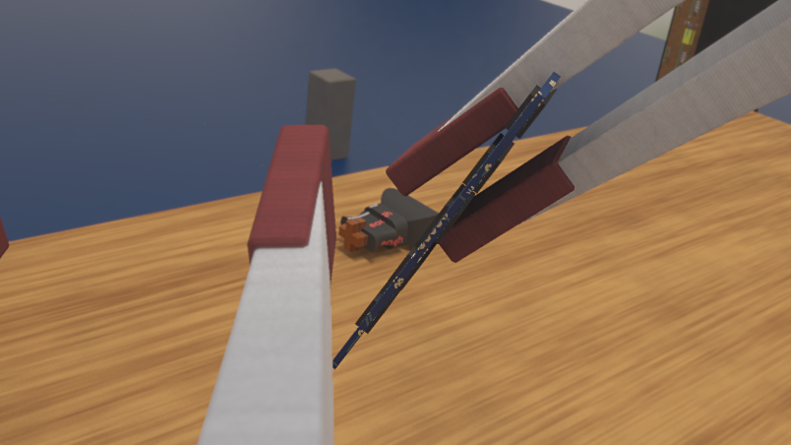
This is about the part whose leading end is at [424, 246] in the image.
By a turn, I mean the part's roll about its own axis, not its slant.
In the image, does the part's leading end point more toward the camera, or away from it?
Toward
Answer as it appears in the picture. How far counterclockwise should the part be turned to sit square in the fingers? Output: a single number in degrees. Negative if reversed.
-17
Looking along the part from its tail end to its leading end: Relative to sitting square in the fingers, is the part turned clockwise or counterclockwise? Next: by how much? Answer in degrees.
Clockwise, 17°
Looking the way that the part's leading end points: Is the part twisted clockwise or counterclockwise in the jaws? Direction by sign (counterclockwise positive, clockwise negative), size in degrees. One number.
-17
